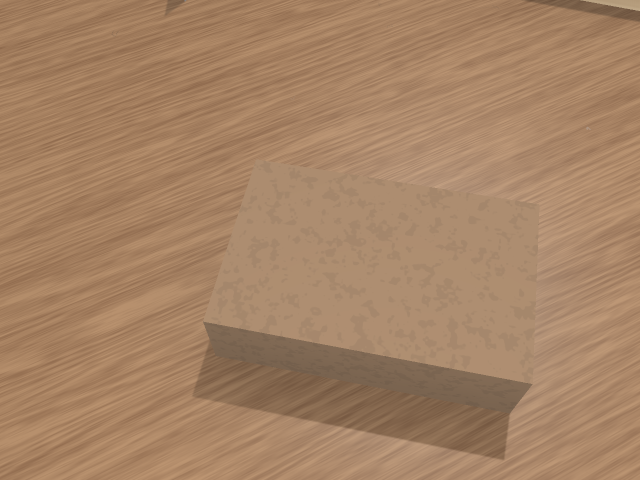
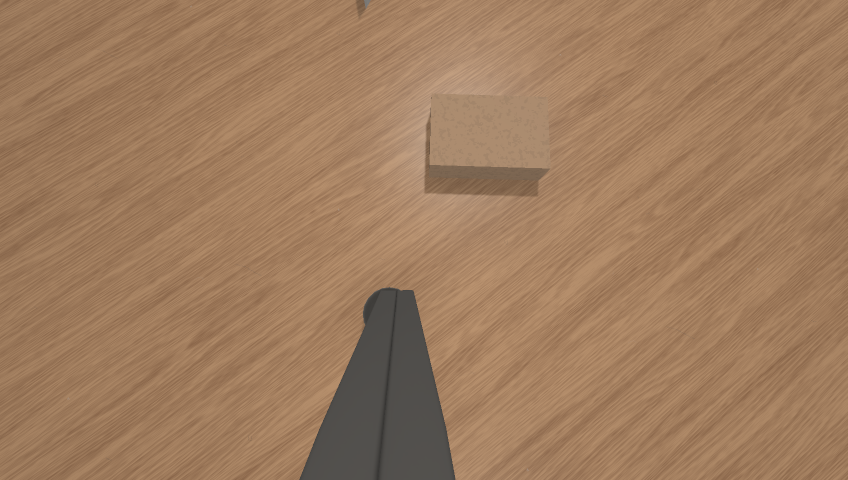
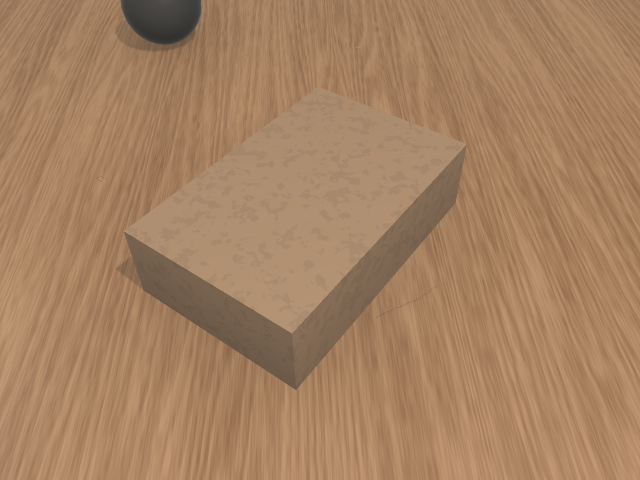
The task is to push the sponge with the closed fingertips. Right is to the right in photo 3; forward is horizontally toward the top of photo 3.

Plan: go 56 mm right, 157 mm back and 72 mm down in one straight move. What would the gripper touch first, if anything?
Nothing
